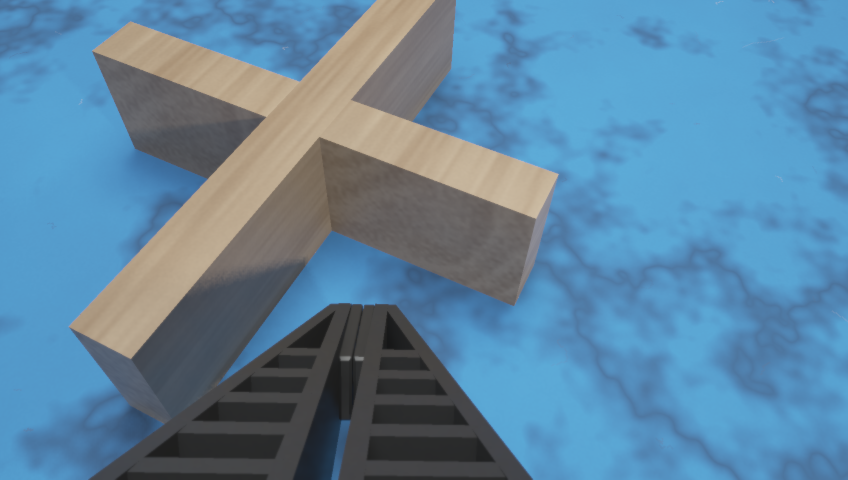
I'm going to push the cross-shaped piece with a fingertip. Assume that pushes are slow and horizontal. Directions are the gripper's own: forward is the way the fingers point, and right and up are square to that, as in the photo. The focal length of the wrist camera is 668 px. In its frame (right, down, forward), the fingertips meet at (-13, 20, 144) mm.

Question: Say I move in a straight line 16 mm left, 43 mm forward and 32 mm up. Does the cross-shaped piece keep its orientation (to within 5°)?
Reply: Yes.
